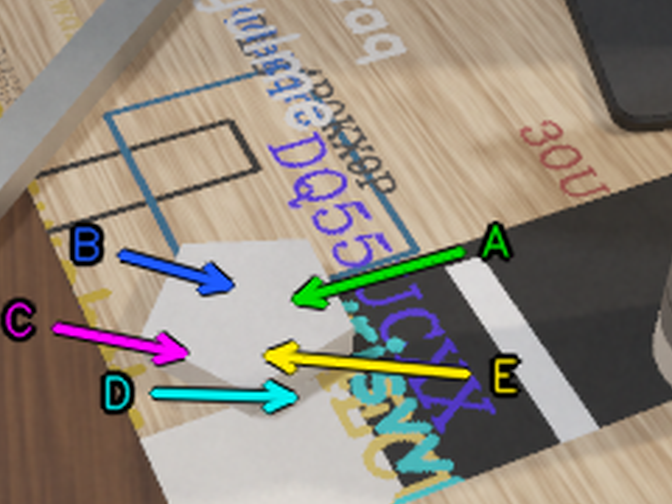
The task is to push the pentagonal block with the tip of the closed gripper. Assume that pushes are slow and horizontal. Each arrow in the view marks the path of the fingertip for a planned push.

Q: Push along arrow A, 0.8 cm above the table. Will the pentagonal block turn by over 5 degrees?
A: No.
